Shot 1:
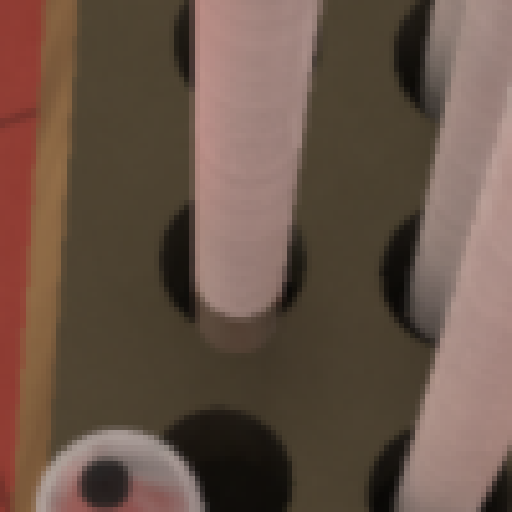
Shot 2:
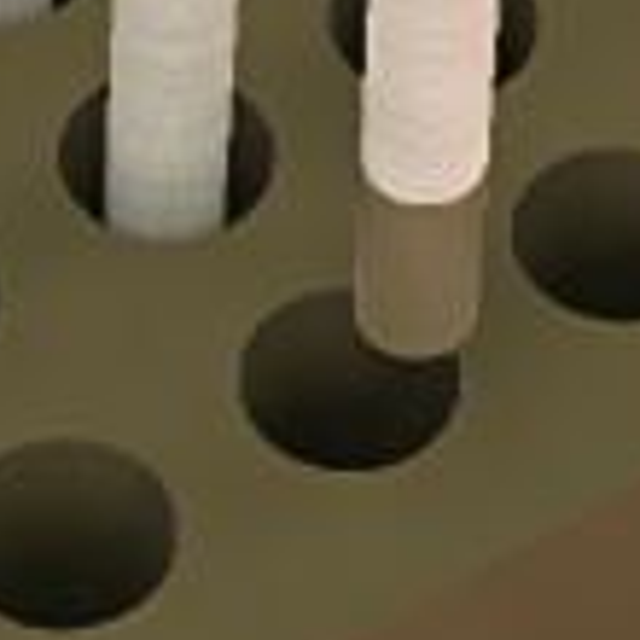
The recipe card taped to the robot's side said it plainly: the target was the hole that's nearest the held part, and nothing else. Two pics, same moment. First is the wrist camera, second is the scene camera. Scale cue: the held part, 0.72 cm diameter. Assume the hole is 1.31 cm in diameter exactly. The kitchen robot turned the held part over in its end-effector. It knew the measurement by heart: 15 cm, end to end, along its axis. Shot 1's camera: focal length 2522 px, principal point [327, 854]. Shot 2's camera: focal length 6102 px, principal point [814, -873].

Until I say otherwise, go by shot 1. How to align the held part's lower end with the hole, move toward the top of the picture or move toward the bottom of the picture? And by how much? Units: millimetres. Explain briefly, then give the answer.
Bottom at [236, 315], hole at [233, 261]
Gap along the axis ≈ 1.2 mm
Pushed straight in, it lands at [237, 318]
Its miss has a component of 57.7 px toward the bottom of the picture
Scale that way ≈ 11.25 px/mm
Offset = 57.7 / 11.25 = 5.1 mm
Answer: Up, 5.1 mm
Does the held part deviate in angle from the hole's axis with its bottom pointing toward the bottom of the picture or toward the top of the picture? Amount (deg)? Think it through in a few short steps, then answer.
Bottom at [236, 315]
50 mm back along its center line: [247, 147]
If it were straight, that would be at [221, 150]
The difference has a component of 3.0 px toward the top of the picture
At about 14.59 px/mm, that's 3.0 / 14.59 = 0.2 mm
Its rear end leans asin(0.2 / 50) = 0° that way
Answer: 0 degrees
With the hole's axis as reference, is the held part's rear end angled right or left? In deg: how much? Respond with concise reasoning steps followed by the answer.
Bottom at [236, 315]
50 mm back along its center line: [247, 147]
If it were straight, that would be at [221, 150]
The difference has a component of 26.1 px right
At about 14.65 px/mm, that's 26.1 / 14.65 = 1.8 mm
Its rear end leans asin(1.8 / 50) = 2° that way, so its bottom points left
Answer: Right, 2 degrees
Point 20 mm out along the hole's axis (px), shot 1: [227, 199]
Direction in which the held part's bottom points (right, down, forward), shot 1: [-0.05, 0.02, 1.00]
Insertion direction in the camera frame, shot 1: [-0.01, 0.01, 1.00]
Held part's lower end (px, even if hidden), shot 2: [415, 319]
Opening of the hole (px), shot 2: [348, 379]
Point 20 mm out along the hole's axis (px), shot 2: [367, 165]
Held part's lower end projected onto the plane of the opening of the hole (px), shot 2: [413, 332]
